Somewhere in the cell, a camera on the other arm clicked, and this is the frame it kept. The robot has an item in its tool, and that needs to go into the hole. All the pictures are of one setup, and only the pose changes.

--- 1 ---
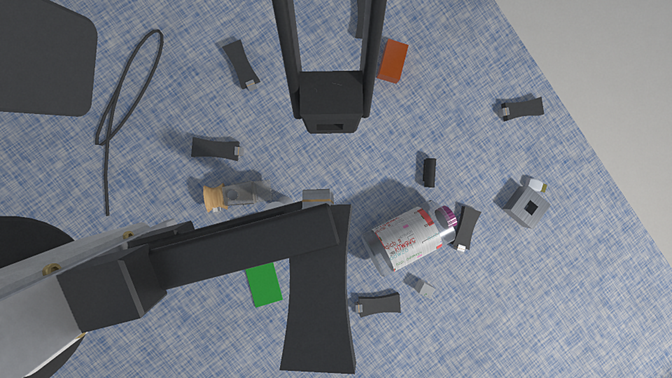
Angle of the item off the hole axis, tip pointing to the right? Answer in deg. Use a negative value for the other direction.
1
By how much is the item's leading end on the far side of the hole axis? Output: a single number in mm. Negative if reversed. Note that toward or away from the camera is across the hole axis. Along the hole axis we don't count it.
0
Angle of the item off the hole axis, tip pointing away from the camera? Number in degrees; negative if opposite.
9
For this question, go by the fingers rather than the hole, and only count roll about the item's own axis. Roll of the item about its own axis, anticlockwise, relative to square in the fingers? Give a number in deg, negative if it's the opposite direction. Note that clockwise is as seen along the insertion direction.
7
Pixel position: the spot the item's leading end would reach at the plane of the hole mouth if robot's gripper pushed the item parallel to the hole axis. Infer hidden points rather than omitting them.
(317, 127)
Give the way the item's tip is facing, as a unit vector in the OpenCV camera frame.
[-0.01, -0.98, 0.19]

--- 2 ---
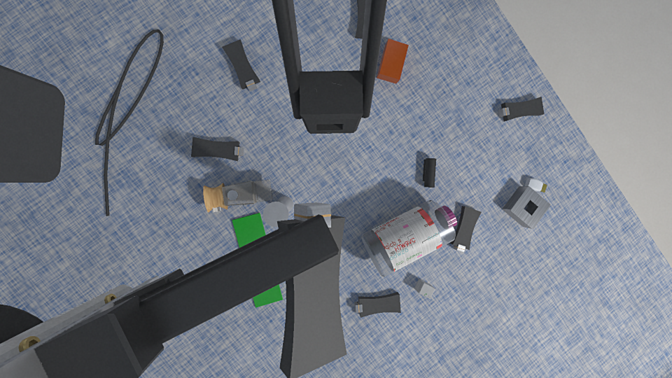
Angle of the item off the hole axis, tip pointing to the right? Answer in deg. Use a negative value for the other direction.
0
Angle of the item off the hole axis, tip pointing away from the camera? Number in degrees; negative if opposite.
-3
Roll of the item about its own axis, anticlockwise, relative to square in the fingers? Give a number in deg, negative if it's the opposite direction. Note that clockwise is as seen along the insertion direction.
-29
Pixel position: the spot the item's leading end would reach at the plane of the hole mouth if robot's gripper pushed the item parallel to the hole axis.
(310, 127)
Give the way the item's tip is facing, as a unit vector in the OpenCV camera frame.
[-0.01, -1.00, -0.02]

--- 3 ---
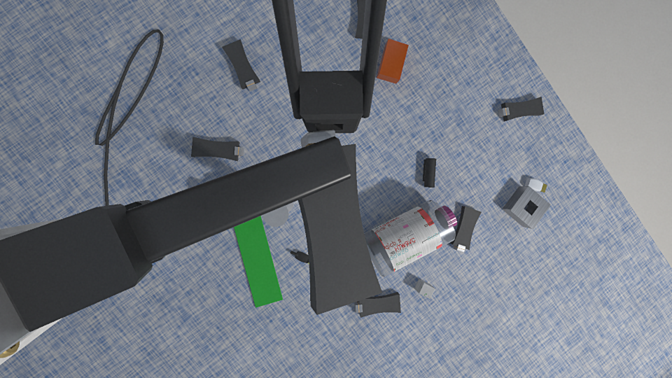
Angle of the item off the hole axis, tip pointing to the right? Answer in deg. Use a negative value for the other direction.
-9
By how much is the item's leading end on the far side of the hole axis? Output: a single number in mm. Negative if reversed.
-6
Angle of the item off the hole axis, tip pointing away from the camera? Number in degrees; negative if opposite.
-1
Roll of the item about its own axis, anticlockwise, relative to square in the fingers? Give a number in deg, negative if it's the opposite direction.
0
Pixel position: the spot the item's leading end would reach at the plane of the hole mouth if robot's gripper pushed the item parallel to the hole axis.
(316, 123)
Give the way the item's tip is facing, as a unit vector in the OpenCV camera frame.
[-0.18, -0.98, 0.00]

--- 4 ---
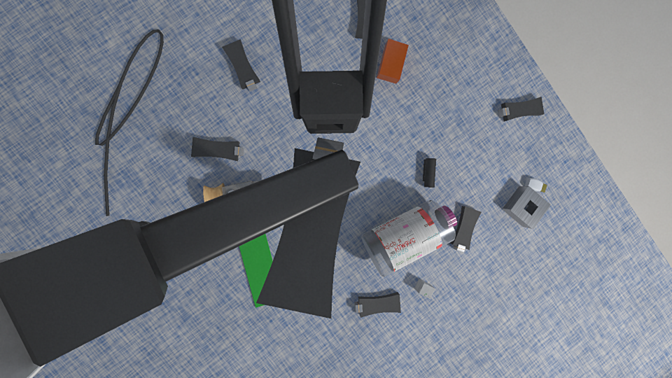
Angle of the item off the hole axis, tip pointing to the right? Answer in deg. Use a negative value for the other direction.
13
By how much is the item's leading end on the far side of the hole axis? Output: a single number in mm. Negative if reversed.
2
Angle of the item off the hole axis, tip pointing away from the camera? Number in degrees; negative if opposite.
12
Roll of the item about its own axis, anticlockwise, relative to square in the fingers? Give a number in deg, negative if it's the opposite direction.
25
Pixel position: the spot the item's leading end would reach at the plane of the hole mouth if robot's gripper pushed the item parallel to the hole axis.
(330, 128)
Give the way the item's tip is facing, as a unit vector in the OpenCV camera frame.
[0.20, -0.95, 0.23]

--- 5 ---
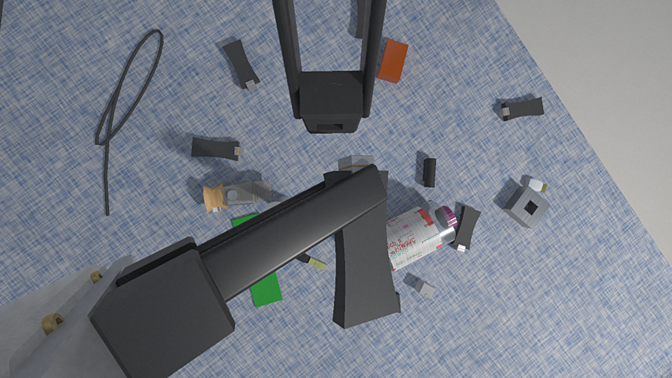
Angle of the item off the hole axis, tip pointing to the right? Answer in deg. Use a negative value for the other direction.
-3
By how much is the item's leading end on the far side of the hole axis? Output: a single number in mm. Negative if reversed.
3
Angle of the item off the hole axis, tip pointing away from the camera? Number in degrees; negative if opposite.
3
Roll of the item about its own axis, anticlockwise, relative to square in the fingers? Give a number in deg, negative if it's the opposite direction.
0
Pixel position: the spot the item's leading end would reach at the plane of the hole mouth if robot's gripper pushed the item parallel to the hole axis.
(354, 128)
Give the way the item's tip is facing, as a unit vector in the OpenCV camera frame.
[-0.07, -1.00, 0.07]

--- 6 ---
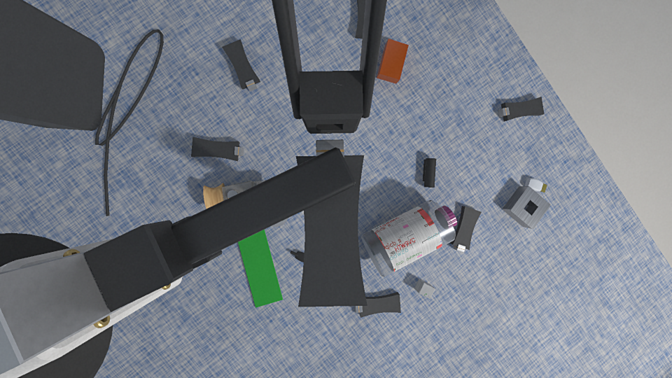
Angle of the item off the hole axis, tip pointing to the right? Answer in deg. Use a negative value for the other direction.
0
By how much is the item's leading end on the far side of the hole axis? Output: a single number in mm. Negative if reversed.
0
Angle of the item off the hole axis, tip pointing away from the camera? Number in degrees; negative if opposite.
0
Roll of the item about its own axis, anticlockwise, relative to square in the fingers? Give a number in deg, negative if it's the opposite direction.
0
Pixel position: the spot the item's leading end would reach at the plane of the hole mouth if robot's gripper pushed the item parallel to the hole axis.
(329, 127)
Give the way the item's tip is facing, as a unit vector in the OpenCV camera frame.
[-0.02, -1.00, 0.02]

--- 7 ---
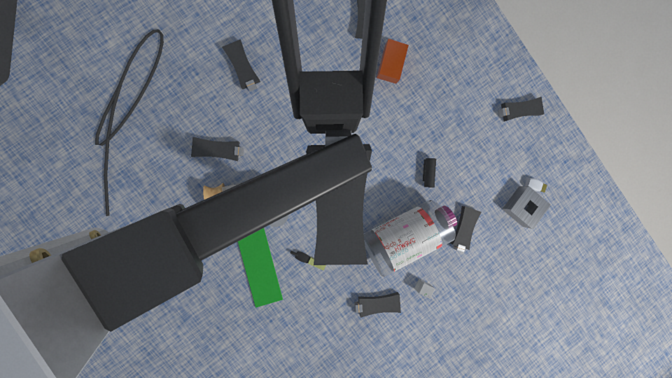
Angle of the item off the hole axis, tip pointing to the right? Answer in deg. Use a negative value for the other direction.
0
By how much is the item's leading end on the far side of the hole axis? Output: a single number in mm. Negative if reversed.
0
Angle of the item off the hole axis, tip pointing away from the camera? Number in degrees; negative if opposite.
-26
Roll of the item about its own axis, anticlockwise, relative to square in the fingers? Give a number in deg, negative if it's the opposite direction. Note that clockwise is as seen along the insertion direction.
27
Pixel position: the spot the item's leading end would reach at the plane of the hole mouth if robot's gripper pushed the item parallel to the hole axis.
(338, 127)
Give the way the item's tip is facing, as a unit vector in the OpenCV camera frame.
[-0.02, -0.91, -0.42]

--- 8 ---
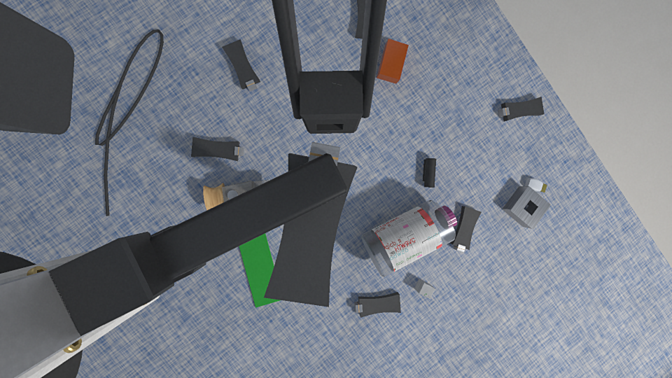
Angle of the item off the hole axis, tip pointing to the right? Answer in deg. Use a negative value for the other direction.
12
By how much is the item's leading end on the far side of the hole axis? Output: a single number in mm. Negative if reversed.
-4
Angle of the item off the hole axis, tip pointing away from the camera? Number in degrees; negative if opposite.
-9
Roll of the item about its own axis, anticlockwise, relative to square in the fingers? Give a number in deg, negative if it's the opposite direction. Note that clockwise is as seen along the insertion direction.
-1
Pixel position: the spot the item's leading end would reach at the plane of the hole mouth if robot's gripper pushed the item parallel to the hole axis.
(325, 124)
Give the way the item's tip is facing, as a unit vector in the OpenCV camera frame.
[0.19, -0.97, -0.13]
